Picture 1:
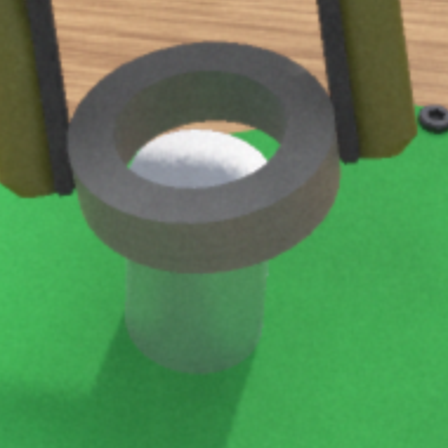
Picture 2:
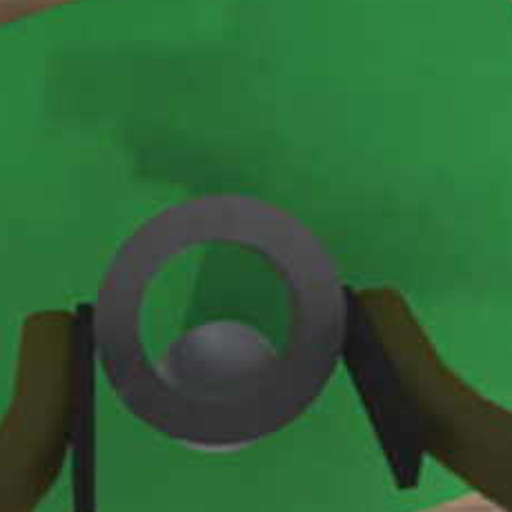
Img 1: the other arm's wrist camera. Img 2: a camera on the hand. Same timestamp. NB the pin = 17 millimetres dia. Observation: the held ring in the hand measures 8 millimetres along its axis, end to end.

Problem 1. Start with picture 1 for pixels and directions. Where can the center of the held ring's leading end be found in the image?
(207, 178)
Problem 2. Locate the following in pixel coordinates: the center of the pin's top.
(201, 180)
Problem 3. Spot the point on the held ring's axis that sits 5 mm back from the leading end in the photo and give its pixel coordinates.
(201, 144)
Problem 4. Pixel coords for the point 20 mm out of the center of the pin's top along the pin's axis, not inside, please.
(208, 50)
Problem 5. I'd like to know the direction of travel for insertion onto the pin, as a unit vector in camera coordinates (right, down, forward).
[0.05, 0.81, 0.59]
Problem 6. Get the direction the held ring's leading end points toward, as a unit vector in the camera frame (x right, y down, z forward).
[0.21, 0.81, 0.55]
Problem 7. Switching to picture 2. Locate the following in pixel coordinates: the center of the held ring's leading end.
(214, 318)
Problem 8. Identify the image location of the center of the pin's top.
(217, 389)
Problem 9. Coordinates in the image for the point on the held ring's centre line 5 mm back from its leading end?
(219, 320)
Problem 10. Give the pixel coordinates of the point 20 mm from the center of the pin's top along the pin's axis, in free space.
(209, 406)
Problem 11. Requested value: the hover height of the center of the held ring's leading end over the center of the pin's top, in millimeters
10
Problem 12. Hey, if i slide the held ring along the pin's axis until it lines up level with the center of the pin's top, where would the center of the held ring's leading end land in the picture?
(217, 317)
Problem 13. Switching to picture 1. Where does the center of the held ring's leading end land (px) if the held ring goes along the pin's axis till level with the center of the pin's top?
(203, 240)
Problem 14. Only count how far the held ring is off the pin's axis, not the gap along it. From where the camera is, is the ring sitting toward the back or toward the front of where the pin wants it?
front
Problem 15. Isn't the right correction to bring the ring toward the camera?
No
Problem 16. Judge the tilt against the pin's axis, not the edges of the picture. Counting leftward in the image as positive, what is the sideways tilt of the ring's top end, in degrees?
9°
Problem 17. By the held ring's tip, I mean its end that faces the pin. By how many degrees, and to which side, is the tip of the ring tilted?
9° to the right
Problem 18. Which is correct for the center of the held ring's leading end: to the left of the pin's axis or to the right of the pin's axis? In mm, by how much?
1 mm right
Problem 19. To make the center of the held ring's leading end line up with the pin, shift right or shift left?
Left
